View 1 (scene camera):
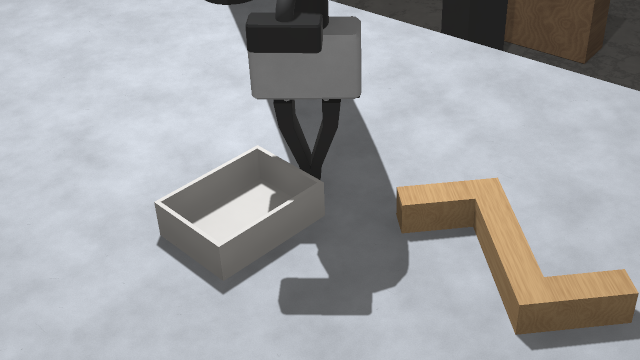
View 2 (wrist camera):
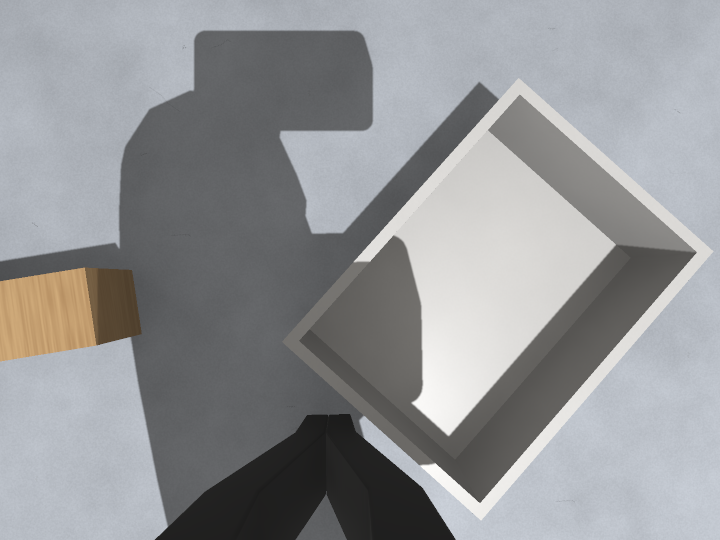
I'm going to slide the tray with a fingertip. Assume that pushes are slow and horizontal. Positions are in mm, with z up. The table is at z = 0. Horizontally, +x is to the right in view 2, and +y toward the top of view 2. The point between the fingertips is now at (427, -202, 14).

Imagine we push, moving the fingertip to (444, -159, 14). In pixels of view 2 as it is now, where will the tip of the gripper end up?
(372, 329)

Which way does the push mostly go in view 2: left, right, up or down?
up

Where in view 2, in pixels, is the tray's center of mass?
(478, 293)

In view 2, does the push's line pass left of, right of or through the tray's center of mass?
Left of it

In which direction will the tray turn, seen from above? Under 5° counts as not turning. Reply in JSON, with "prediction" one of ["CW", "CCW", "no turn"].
{"prediction": "CW"}

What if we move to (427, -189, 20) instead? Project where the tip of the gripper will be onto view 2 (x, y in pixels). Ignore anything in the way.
(328, 411)

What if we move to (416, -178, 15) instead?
(300, 380)

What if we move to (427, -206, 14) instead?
(328, 453)
